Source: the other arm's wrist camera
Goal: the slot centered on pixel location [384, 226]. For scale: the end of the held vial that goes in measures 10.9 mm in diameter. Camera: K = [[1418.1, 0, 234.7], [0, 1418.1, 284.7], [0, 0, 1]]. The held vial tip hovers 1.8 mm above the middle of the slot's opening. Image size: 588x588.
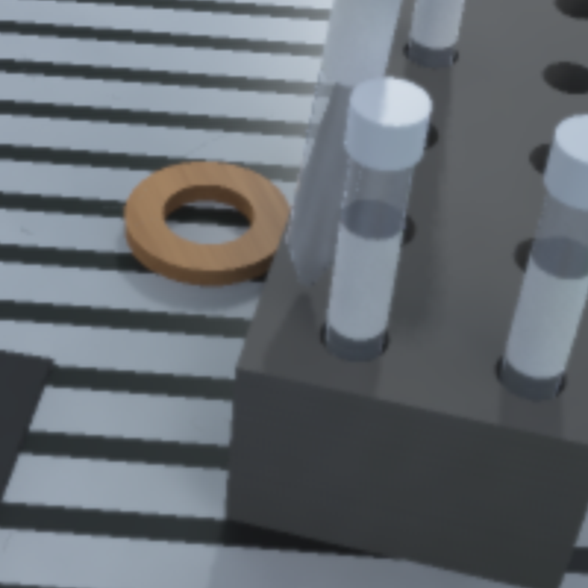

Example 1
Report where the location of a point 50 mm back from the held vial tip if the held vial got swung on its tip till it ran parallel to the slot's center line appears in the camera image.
(331, 66)
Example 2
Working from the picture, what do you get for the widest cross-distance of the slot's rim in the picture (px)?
64 px
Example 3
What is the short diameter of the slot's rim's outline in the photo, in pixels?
41 px
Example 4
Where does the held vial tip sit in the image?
(306, 281)
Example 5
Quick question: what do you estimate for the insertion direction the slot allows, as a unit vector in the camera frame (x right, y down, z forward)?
[-0.05, 0.73, 0.68]
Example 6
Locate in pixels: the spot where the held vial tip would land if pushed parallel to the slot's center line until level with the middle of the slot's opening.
(305, 288)
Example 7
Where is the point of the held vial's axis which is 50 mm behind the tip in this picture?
(354, 61)
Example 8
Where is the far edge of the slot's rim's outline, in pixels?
(386, 206)
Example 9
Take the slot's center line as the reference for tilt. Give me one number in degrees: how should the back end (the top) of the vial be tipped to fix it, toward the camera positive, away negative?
+3°
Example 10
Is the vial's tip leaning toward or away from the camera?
It's leaning toward the camera.
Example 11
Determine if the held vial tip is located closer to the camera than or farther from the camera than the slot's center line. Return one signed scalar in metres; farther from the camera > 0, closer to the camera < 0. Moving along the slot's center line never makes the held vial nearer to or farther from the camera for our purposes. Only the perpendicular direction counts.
-0.022
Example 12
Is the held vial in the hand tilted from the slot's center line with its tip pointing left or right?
Left
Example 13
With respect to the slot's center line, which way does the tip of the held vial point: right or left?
Left
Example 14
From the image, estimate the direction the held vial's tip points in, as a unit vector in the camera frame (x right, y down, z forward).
[-0.13, 0.75, 0.65]
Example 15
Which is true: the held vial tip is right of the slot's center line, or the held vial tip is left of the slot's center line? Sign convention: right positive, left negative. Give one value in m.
-0.014
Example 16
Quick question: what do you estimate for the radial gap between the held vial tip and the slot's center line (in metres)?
0.026 m
